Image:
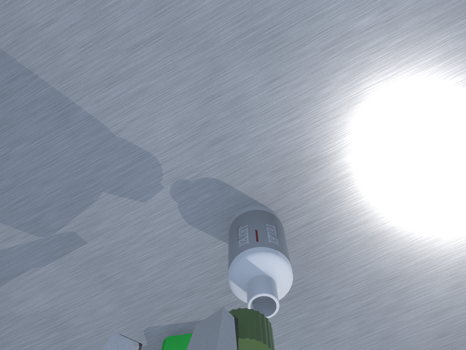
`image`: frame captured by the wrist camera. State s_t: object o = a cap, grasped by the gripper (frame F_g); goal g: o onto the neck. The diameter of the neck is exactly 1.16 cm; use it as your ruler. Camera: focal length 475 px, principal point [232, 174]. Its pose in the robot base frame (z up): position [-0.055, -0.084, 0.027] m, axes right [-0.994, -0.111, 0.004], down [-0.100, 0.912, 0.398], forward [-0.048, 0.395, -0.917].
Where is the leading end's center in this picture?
[243, 331]
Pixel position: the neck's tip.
[263, 306]
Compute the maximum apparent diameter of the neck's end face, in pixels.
32
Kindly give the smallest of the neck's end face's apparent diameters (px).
26
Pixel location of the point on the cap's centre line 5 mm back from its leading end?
[243, 342]
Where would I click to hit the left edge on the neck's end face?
[247, 307]
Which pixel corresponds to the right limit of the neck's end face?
[279, 305]
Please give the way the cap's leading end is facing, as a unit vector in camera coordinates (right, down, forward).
[0.00, -0.40, 0.92]
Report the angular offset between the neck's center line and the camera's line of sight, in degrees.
39
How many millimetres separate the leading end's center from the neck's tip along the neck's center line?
15.9 mm
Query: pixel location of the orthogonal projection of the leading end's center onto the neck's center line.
[266, 338]
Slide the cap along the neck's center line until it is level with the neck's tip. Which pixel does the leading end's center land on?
[242, 300]
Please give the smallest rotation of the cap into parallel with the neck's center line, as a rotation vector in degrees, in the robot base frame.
[0, 0, 0]
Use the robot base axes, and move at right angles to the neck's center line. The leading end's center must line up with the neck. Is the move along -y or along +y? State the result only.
+y
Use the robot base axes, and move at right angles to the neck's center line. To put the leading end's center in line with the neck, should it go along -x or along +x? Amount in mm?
8.0 mm -x
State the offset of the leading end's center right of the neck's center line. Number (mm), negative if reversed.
-7.6
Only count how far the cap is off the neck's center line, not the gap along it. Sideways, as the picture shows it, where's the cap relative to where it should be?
Too far left
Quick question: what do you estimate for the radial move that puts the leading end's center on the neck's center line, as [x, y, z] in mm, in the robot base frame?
[-8.0, 1.8, 0.0]
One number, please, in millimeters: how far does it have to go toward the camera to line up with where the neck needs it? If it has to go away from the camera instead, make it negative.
-3.2 mm
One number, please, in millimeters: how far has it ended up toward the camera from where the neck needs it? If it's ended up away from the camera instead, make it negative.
+3.2 mm
